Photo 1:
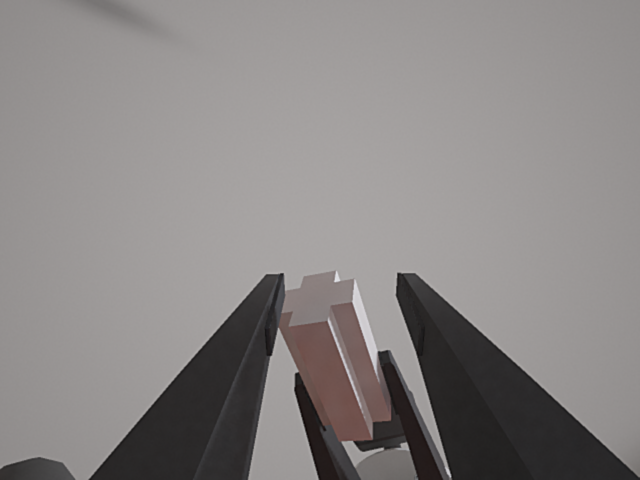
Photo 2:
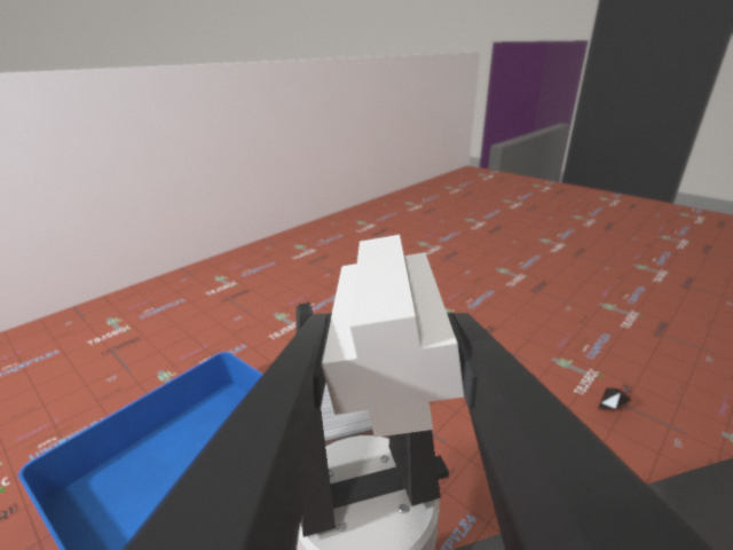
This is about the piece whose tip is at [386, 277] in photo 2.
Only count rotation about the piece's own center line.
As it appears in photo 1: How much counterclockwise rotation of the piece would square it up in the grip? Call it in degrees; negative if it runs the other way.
+10
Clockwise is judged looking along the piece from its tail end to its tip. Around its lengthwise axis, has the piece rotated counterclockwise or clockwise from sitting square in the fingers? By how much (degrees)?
10 degrees counterclockwise
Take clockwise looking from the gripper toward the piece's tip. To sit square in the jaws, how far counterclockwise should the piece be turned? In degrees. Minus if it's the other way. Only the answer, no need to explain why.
-10
